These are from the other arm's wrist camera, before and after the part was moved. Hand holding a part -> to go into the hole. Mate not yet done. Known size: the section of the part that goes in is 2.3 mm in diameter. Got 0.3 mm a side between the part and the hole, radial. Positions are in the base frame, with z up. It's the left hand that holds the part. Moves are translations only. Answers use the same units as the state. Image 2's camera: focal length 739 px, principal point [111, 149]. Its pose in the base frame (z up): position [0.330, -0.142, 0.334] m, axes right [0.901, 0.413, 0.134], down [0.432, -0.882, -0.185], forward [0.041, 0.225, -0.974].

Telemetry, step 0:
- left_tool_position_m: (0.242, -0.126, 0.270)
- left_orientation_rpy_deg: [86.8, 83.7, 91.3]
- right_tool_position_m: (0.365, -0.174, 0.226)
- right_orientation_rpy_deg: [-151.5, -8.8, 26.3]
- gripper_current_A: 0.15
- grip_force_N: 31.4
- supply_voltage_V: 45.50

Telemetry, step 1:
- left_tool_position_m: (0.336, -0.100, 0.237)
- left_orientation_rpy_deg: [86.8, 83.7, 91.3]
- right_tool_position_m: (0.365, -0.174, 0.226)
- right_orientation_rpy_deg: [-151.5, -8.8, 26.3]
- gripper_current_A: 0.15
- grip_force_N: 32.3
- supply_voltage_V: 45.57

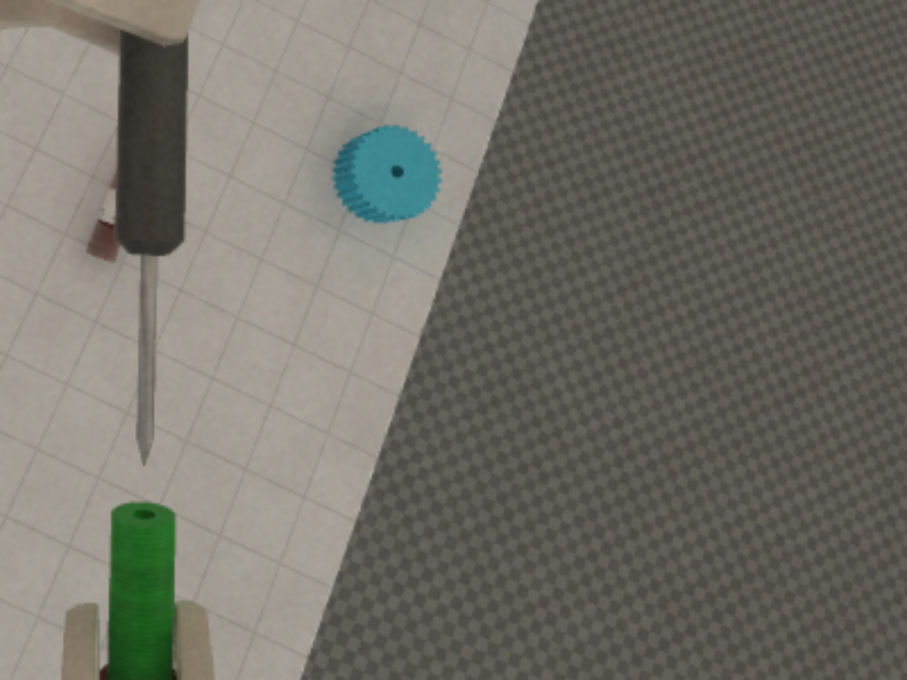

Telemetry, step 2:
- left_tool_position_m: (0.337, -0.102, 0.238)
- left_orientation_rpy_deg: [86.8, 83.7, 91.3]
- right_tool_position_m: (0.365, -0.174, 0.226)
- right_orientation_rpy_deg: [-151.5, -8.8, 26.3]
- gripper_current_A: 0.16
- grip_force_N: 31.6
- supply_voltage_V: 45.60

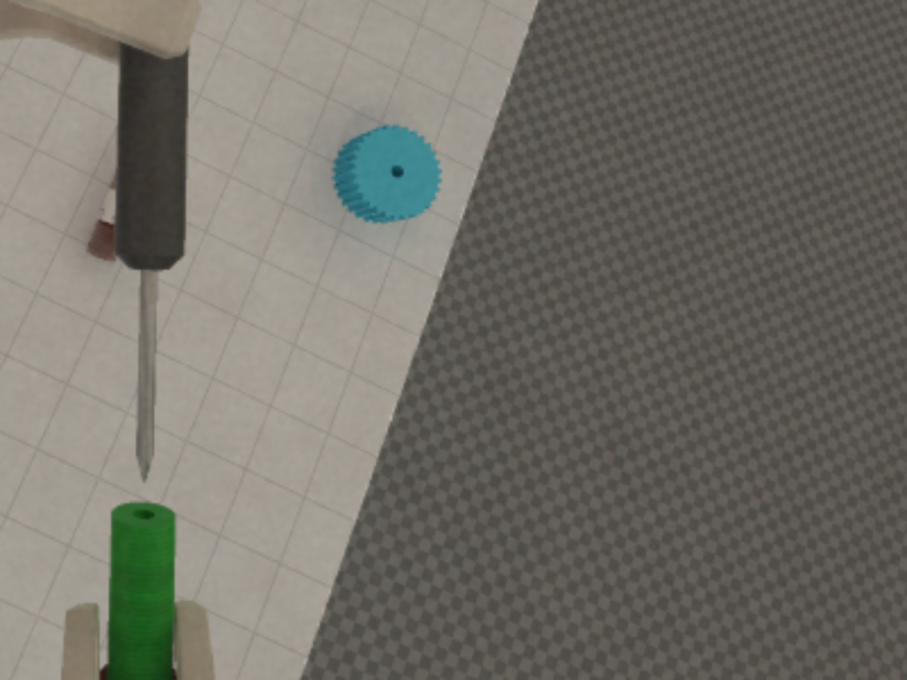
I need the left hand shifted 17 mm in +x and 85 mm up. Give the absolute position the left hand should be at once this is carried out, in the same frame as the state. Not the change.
(0.354, -0.102, 0.323)
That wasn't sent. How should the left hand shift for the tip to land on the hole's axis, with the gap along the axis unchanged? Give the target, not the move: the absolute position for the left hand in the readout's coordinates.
(0.337, -0.102, 0.238)
